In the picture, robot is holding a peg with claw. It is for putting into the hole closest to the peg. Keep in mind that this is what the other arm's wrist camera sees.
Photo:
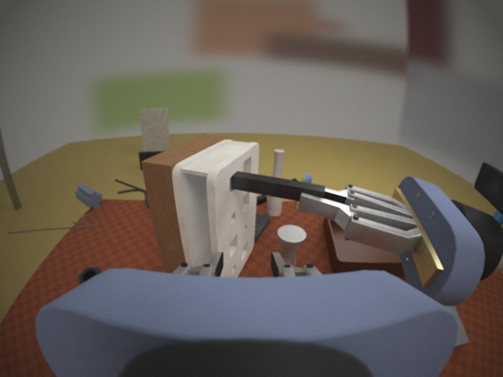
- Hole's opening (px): [233, 183]
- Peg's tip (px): [234, 179]
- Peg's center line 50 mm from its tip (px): [292, 190]
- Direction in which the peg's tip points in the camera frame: [-0.94, -0.18, 0.29]
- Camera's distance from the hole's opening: 18.5 cm

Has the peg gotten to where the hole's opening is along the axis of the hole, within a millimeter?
Yes
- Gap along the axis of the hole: 0 mm
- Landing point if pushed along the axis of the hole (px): [234, 179]

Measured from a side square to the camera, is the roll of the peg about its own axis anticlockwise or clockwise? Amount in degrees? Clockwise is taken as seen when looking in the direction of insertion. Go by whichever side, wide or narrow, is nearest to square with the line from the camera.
Hard to tell from this view: probably between 19° anticlockwise and 53° anticlockwise. A closer look or another angle would help.

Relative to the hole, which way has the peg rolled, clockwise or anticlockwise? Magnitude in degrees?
Unclear from this view: probably between 20° clockwise and 14° anticlockwise. A closer look or another angle would help.

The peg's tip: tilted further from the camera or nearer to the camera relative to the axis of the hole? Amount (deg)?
0°

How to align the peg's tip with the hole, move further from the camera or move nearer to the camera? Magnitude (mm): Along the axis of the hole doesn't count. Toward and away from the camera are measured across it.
Hard to tell from this view: probably between 5 mm nearer and 5 mm further. I'd look again from closer, or from another side.
